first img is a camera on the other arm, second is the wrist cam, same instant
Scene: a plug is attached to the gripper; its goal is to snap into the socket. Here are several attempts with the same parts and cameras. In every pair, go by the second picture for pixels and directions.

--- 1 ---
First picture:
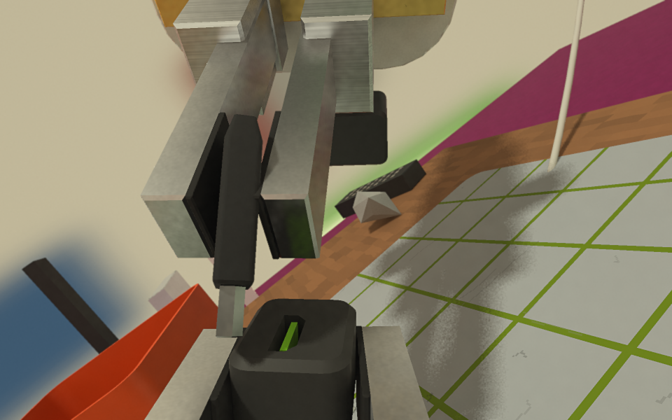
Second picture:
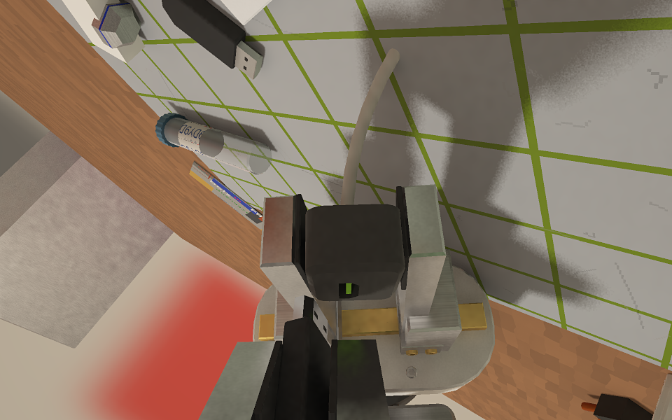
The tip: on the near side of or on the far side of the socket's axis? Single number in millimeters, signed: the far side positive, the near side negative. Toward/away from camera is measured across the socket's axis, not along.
8
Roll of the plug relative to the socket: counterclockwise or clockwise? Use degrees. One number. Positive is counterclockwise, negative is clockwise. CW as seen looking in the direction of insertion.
19
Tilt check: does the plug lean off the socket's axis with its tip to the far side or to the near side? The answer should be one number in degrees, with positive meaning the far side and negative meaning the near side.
27
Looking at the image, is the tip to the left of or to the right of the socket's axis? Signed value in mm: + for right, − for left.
-9
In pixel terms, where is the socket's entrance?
(348, 291)
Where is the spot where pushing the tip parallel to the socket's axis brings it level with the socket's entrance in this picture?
(313, 299)

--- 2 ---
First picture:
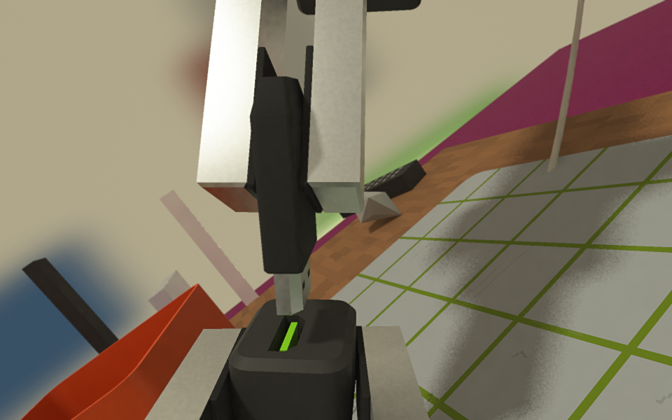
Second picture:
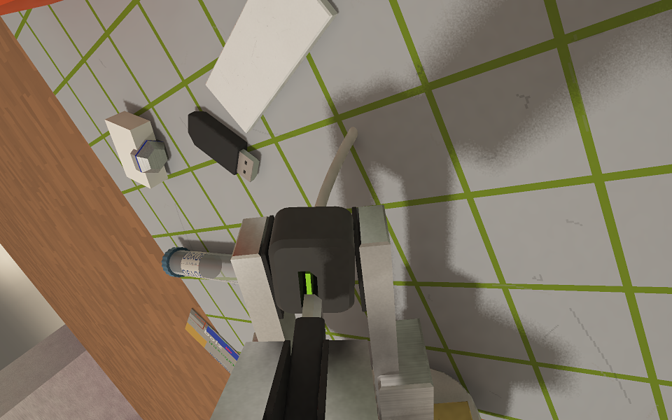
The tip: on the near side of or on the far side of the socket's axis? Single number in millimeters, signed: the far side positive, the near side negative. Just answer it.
0
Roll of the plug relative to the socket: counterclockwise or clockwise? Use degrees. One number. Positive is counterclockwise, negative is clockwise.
0
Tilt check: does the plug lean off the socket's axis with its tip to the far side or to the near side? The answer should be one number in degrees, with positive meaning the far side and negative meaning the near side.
-2
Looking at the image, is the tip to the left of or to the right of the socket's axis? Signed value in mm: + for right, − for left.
2
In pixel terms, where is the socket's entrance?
(308, 290)
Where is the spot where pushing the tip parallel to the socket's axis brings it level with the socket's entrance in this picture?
(315, 290)

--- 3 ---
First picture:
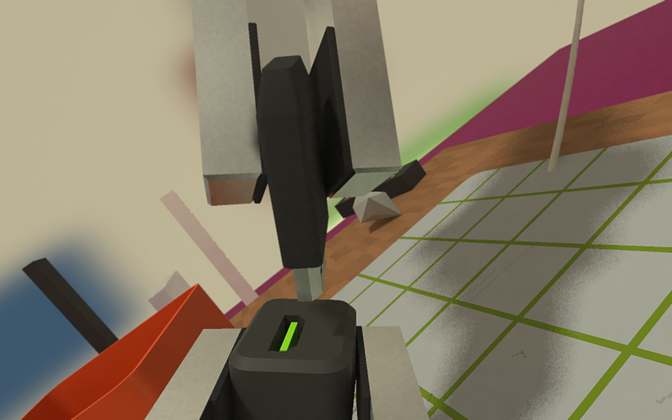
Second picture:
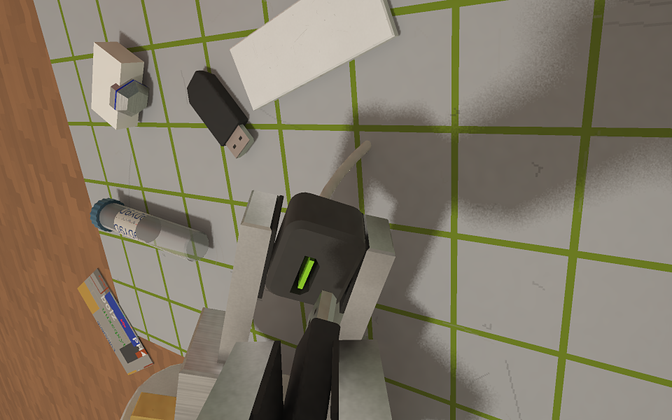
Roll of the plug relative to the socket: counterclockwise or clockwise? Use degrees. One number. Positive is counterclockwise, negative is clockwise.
2
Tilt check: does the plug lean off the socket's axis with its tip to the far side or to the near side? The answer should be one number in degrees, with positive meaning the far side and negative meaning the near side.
-14
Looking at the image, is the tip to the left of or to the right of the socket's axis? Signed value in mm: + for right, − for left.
5
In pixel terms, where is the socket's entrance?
(305, 276)
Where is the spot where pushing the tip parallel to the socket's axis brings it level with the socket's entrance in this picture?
(324, 277)

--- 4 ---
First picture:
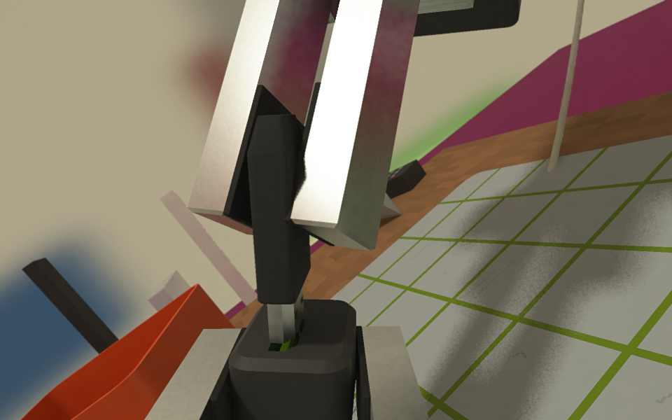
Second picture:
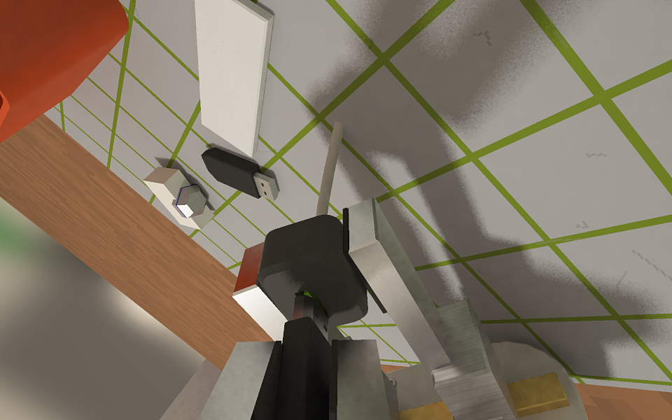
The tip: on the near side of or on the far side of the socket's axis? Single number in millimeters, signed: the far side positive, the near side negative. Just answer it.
0
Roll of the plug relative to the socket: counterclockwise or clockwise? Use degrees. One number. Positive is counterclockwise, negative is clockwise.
0
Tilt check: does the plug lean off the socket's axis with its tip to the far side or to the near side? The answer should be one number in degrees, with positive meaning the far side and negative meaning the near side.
-1
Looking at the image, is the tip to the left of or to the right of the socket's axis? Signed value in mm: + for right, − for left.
0
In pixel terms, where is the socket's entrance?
(314, 307)
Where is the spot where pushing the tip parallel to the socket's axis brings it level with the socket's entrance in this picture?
(313, 307)

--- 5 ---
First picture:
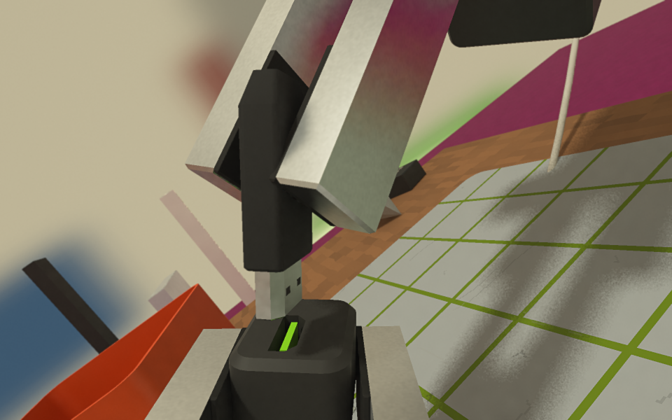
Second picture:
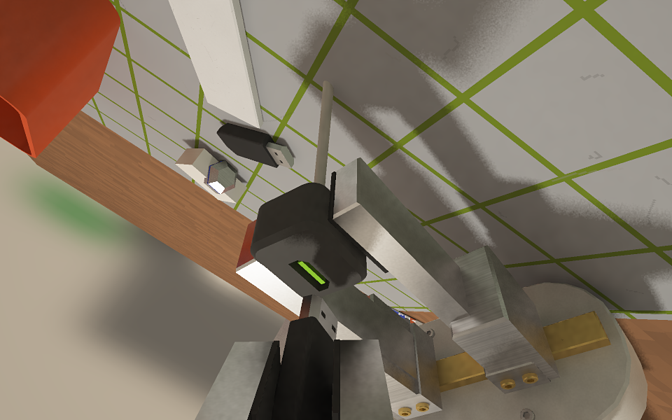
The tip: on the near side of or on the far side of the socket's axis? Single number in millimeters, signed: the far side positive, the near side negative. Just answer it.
4
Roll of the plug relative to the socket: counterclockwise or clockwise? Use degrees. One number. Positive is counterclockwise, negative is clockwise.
-7
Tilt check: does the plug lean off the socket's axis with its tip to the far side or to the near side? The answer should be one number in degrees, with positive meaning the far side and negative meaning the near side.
5
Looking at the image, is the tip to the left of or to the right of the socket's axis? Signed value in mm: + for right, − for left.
4
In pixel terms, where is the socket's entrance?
(311, 275)
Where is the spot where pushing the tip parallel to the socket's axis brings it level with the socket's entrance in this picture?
(324, 285)

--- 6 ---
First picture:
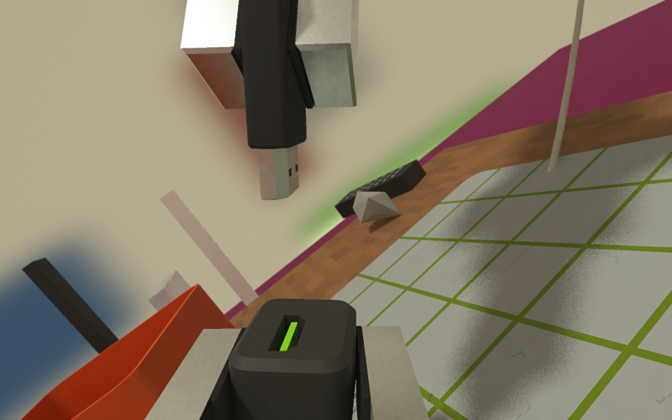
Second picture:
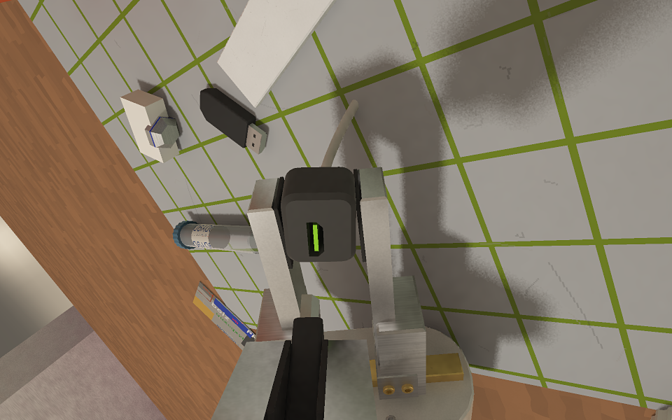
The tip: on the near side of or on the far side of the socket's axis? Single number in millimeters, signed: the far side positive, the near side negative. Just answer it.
0
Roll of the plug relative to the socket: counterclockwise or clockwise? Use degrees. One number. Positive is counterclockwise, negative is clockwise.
0
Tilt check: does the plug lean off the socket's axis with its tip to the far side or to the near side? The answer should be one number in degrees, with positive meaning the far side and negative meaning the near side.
0
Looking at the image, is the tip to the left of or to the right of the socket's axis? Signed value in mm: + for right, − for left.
0
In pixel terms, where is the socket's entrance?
(315, 239)
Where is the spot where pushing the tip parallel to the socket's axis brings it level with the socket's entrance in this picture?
(315, 239)
